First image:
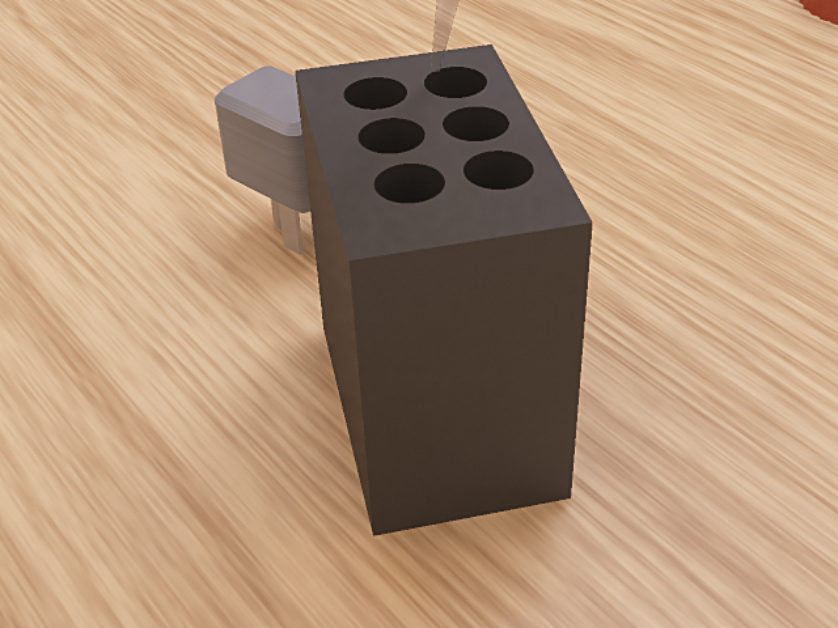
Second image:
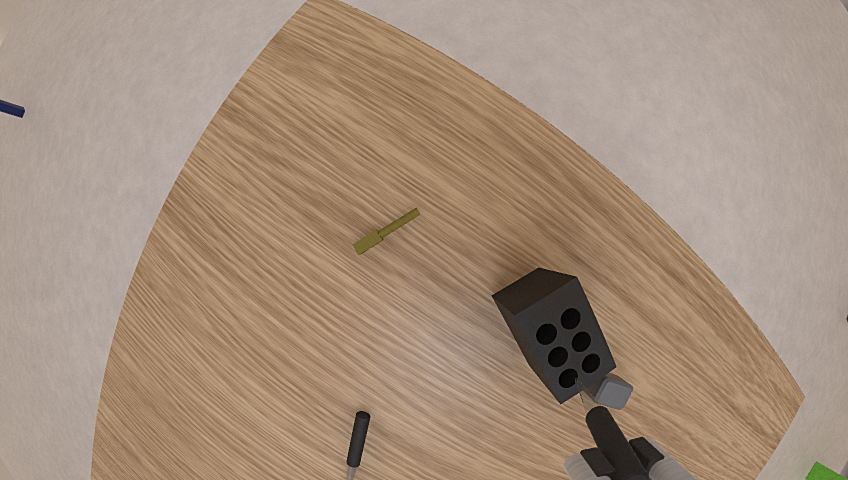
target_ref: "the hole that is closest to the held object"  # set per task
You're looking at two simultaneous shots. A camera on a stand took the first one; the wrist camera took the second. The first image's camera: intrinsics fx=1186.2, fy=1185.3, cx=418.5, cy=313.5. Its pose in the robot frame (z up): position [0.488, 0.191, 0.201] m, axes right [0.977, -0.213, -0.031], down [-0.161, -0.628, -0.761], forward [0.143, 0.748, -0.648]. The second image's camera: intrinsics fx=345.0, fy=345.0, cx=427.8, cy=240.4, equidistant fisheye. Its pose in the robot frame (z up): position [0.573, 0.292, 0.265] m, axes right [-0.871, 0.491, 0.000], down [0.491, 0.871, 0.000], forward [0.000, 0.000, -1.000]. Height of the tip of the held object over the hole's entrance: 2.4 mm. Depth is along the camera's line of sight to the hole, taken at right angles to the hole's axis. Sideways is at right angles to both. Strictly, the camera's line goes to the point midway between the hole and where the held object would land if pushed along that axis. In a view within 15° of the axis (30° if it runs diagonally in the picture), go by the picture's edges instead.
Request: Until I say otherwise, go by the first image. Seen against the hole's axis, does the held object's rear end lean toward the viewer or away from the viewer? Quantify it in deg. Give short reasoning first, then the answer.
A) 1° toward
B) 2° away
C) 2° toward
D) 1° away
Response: If it were straight, the held object would be seen about 61° from end-on
It's seen about 59° from end-on
Its rear end leans 61 - 59 = 2° toward the viewer, so its tip points away from the viewer
So: C
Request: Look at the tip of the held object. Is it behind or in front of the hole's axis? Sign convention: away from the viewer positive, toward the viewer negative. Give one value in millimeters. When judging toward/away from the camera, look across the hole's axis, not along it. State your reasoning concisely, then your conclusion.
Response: The first image: tip at [435, 69], hole at [455, 82]
The second image: tip at [576, 379], hole at [568, 378]
Let g be the gap along the axis, d the offset away from the first image's camera, and s the offset to the right in the first image
s ≈ -4.3 mm
In the first image it looks 2.7 mm out along the axis: 0.87 g + 0.49 d = 2.7
In the second image it looks -3.1 mm across the axis (down is positive): 0.48 d + 0.88 s = -3.1
Solving: g = 2.3 mm, d = 1.4 mm
So: +1.4
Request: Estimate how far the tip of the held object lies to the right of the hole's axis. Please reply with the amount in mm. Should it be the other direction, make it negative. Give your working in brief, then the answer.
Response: Tip at [435, 69], hole at [455, 82]
Gap along the axis ≈ 2.4 mm
Pushed straight in, it lands at [435, 79]
Its miss has a component of 20.1 px to the left
Scale that way ≈ 4.7 px/mm
Offset = 20.1 / 4.7 = 4.3 mm
So: -4.3
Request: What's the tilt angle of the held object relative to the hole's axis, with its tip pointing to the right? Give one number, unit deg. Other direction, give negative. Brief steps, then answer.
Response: Tip at [435, 69]
10 mm back along its center line: [442, 27]
If it were straight, that would be at [434, 26]
The difference has a component of 8.6 px to the right
At about 4.85 px/mm, that's 8.6 / 4.85 = 1.8 mm
Its rear end leans asin(1.8 / 10) = 10° that way, so its tip points to the left
So: -10
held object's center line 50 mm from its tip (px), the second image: [597, 416]
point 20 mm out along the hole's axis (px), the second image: [581, 390]
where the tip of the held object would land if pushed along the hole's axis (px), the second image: [574, 377]
